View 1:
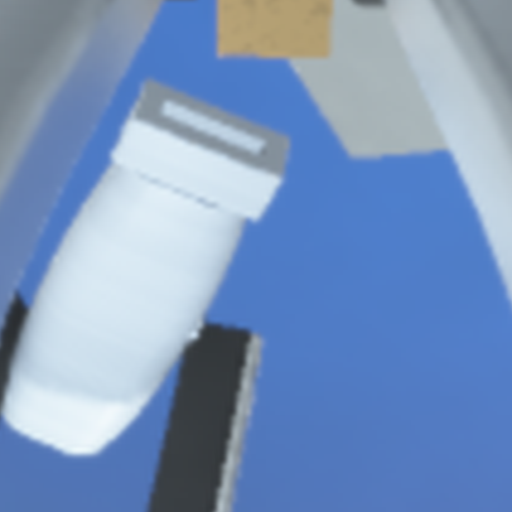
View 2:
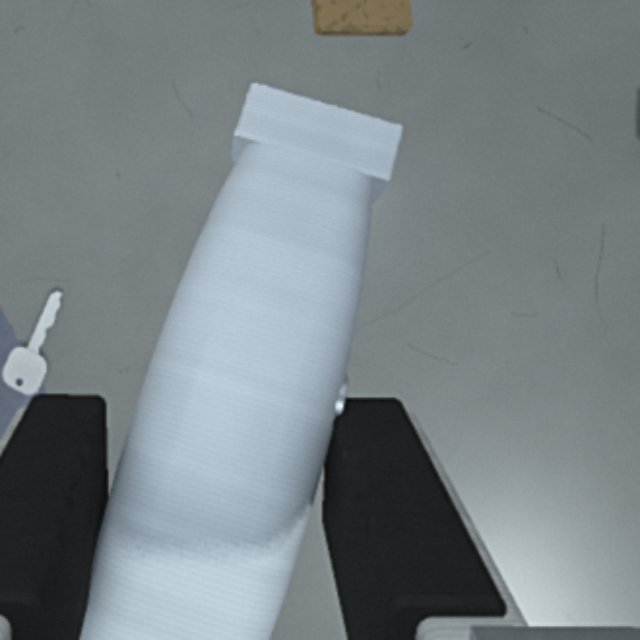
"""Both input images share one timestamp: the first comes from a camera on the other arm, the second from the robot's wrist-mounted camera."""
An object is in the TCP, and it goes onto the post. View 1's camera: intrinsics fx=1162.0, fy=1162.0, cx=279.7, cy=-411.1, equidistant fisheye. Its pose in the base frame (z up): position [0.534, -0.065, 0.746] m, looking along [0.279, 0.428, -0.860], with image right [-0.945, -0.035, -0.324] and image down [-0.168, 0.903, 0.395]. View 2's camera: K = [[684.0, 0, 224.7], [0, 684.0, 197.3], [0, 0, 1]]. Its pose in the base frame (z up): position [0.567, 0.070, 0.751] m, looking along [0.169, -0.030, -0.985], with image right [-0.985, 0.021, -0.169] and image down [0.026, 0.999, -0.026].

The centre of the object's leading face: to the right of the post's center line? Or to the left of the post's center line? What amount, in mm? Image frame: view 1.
left, 7.3 mm
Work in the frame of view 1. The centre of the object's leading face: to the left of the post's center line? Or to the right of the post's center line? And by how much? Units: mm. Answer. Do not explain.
left, 7.3 mm
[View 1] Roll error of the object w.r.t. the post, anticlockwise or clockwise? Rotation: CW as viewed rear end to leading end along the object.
anticlockwise
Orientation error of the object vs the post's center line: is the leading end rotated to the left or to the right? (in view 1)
right
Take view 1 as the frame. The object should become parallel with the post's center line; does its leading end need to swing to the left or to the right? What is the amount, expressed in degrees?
left, 21.2°
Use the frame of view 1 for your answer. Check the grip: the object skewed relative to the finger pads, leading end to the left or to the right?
right
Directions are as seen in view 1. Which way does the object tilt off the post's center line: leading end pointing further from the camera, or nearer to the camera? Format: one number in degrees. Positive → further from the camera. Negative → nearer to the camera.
2.2
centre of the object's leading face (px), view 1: (213, 127)
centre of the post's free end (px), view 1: (273, 54)
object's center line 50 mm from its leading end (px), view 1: (94, 348)
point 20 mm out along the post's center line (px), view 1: (269, 169)
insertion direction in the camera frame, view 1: [0.03, -0.97, -0.25]
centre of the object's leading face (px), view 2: (322, 117)
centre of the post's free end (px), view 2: (363, 33)
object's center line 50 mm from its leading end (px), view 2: (210, 496)
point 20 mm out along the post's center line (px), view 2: (378, 169)
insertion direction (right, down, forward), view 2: [-0.06, -0.98, 0.21]
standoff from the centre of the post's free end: 12.6 mm
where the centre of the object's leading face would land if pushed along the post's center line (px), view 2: (314, 32)
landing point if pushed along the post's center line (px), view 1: (213, 52)
